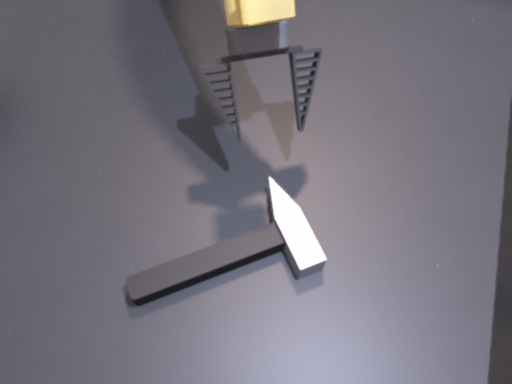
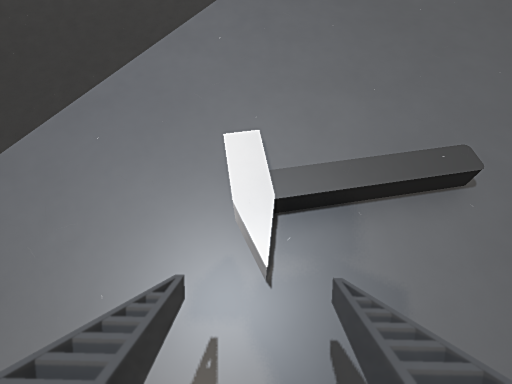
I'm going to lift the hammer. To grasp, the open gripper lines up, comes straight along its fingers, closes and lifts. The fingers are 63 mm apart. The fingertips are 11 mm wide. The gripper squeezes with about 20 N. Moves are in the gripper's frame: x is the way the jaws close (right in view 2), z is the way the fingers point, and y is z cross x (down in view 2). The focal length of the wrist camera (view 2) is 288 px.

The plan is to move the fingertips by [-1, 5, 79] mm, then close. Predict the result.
It swings in the fingers, since they grip too far from its center of mass.

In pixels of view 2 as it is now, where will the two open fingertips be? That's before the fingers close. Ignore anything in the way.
[212, 242] and [302, 244]

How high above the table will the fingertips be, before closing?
10 mm

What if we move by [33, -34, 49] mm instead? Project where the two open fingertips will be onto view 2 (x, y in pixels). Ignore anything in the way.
[262, 194] and [371, 196]

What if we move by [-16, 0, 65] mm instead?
[187, 241] and [283, 243]

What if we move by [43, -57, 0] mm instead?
[290, 154] and [448, 156]

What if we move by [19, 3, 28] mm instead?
[234, 268] and [355, 271]
